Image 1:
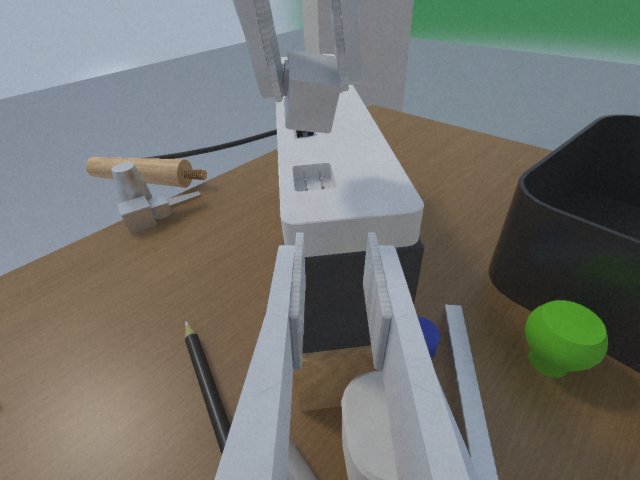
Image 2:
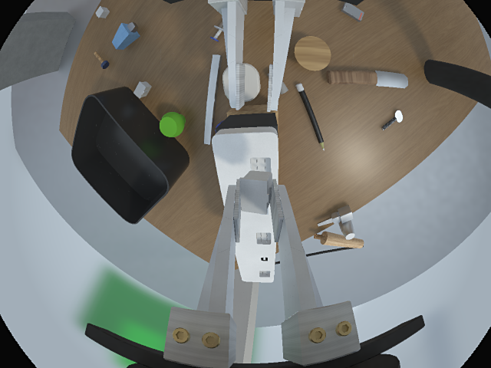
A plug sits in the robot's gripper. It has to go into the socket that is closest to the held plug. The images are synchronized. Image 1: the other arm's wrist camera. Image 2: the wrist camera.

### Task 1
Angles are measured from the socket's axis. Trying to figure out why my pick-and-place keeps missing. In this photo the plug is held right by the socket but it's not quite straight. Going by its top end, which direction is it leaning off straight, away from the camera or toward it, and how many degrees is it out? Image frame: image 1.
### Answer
Toward the camera, 9°
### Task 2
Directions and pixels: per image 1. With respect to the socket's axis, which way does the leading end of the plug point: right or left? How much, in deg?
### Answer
12° left
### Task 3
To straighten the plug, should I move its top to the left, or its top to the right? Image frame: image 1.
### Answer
Top to the left
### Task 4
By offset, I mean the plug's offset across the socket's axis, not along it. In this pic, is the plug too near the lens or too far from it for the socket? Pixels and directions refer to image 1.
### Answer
Too near
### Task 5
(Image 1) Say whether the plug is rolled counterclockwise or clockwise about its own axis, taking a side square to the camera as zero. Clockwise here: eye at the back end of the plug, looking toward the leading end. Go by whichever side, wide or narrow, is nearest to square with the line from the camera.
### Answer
Counterclockwise
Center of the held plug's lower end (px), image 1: [306, 116]
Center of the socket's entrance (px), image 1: [313, 176]
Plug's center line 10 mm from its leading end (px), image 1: [311, 86]
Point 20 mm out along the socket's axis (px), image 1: [310, 123]
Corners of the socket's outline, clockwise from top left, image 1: [292, 166], [330, 162], [337, 187], [294, 192]
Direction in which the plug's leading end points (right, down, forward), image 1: [-0.17, 0.66, 0.73]
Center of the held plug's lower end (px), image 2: [260, 185]
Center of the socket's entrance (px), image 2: [260, 169]
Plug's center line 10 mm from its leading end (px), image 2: [256, 192]
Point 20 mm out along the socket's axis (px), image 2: [259, 184]
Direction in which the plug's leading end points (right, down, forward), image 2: [0.31, -0.39, 0.87]
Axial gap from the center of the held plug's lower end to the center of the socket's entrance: 23.1 mm
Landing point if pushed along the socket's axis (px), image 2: [262, 167]
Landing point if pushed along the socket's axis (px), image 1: [311, 178]
